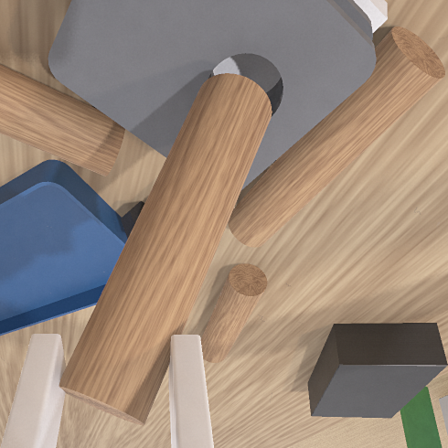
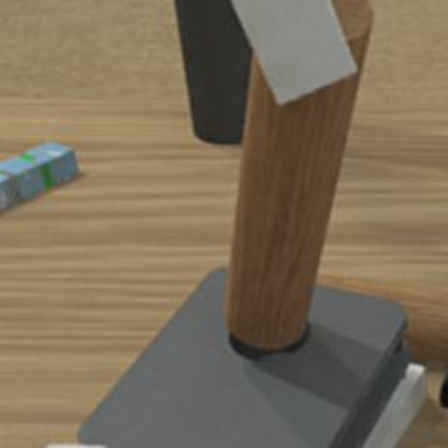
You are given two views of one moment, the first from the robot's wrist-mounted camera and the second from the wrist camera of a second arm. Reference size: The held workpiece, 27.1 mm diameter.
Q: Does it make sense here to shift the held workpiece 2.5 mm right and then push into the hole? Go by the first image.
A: Not yet. Swing the held workpiece's tail end 11 degrees right and 15 degrees towards the camera, pivoting on its tip. Then make that move, and slide it straight in.
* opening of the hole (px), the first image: (243, 93)
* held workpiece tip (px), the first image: (233, 107)
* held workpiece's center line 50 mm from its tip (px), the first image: (182, 223)
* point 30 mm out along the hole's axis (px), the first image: (234, 143)
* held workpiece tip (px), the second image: (265, 316)
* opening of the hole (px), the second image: (269, 332)
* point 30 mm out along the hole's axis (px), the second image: (254, 260)
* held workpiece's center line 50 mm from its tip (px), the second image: (284, 203)
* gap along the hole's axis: 9.3 mm
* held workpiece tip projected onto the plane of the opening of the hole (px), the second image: (270, 337)
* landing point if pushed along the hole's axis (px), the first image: (236, 92)
